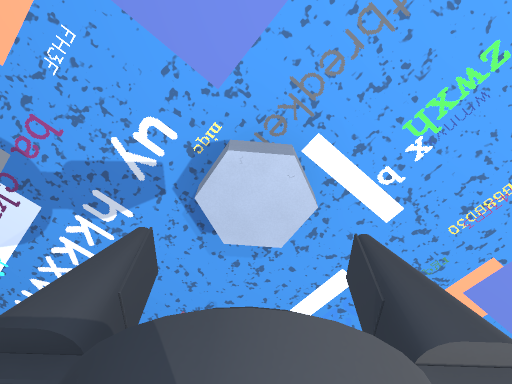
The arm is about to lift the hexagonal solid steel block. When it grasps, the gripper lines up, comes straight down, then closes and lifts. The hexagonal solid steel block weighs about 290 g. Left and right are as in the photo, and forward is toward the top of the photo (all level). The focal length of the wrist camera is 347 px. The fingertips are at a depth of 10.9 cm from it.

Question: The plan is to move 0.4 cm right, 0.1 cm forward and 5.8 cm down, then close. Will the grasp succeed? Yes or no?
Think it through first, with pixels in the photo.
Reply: Open fingertips: (197, 169) and (329, 173)
Their height above the table: 2.2 cm
Way in: clear.
Between the pads: nothing. They close 0.7 cm short of it.
Answer: No

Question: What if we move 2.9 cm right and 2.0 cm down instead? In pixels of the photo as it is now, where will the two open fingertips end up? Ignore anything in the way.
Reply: (249, 216) and (417, 222)

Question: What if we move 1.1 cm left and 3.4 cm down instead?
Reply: (149, 196) and (302, 201)

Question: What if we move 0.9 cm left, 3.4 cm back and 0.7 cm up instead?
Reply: (139, 341) and (316, 346)

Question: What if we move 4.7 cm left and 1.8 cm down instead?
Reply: (39, 218) and (208, 223)

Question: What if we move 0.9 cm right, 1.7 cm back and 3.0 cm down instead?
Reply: (202, 237) and (350, 241)

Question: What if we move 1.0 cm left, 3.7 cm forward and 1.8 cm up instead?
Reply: (65, 167) and (346, 176)

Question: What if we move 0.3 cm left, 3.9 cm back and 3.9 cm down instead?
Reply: (182, 264) and (313, 268)
